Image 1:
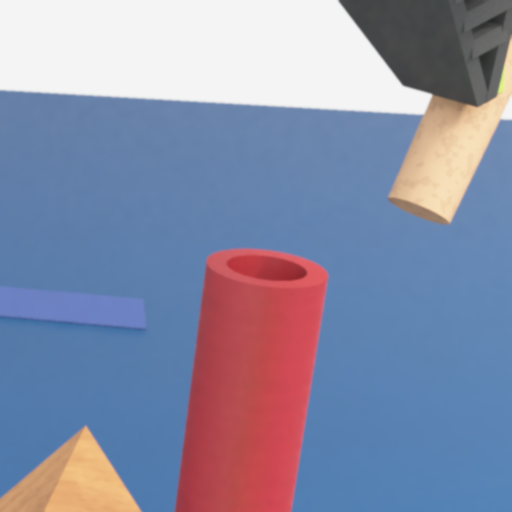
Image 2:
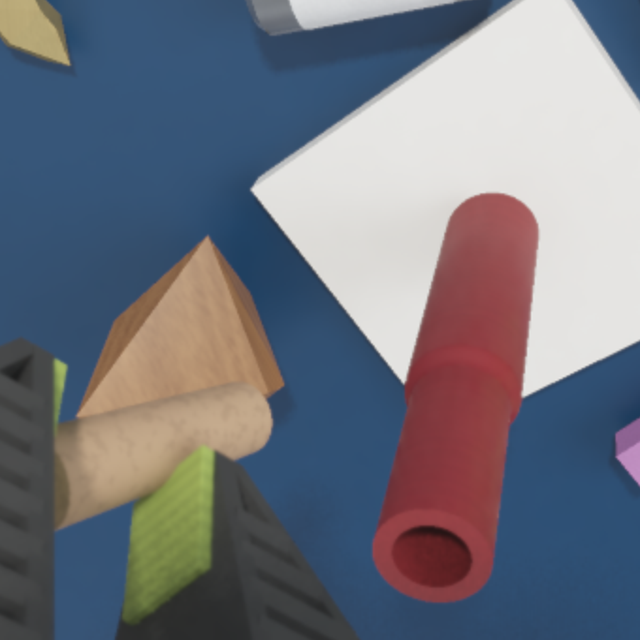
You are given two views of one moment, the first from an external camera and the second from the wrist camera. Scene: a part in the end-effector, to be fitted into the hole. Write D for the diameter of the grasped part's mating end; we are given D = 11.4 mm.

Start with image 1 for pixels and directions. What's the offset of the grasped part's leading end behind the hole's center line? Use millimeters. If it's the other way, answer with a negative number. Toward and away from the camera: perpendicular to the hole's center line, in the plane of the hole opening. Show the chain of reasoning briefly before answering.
Image 1: tip at (418, 210), hole at (266, 267)
Image 2: tip at (241, 417), hole at (431, 556)
Let g be the gap along the axis, d the offset away from image 1's camera, and s the offset to the right in image 1
s ≈ 21.0 mm
In image 1 it looks 12.3 mm out along the axis: 0.95 g + 0.3 d - 0.02 s = 12.3
In image 2 it looks -29.4 mm across the axis (right is positive): -1.0 d = -29.4
Solving: g = 4.1 mm, d = 29.4 mm
Final answer: 29.4
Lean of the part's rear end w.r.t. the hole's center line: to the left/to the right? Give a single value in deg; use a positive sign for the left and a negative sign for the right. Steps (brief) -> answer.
Tip at (418, 210)
10 mm back along its center line: (444, 154)
If it were straight, that would be at (429, 150)
The difference has a component of 16.8 px to the right
At about 6.49 px/mm, that's 16.8 / 6.49 = 2.6 mm
Its rear end leans asin(2.6 / 10) = 15° that way, so its tip points to the left
Final answer: -15
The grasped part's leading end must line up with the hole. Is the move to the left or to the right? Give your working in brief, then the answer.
Tip at (418, 210), hole at (266, 267)
Gap along the axis ≈ 4.0 mm
Pushed straight in, it lands at (414, 234)
Its miss has a component of 140.0 px to the right
Scale that way ≈ 6.65 px/mm
Offset = 140.0 / 6.65 = 21.1 mm
Final answer: Left
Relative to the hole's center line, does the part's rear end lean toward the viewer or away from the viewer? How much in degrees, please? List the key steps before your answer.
If it were straight, the part would be seen about 76° from end-on
It's seen about 100° from end-on
Its rear end leans 100 - 76 = 24° away from the viewer, so its tip points toward the viewer
Final answer: Away, 24°
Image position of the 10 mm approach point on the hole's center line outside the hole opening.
(276, 201)
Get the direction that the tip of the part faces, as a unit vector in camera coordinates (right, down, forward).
[-0.42, 0.91, -0.01]
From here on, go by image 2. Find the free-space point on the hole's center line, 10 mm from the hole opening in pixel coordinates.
(423, 601)
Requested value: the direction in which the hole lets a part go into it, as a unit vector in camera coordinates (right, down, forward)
[0.28, -0.51, 0.81]
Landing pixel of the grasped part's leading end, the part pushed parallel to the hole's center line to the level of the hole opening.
(248, 402)
